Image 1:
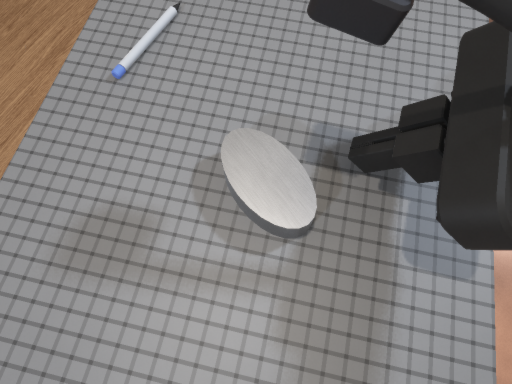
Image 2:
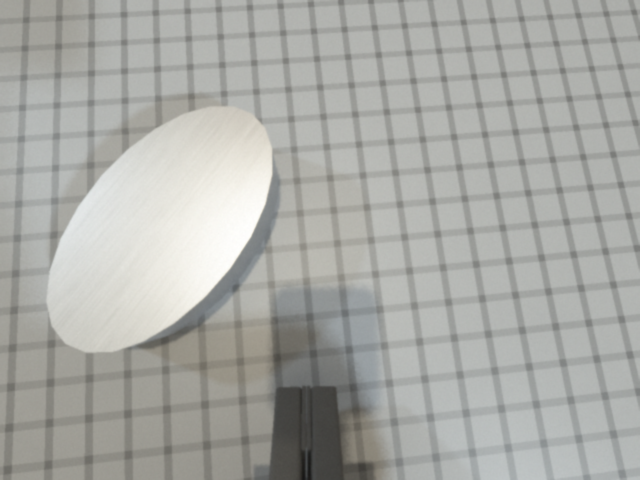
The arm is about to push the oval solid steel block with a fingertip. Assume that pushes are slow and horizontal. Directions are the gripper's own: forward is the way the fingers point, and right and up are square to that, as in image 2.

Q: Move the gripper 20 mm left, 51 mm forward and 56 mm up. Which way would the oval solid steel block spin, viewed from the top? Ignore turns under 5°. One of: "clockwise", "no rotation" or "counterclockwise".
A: counterclockwise

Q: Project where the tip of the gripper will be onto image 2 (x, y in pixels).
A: [251, 187]

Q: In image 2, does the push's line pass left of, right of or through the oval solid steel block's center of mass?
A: Right of it
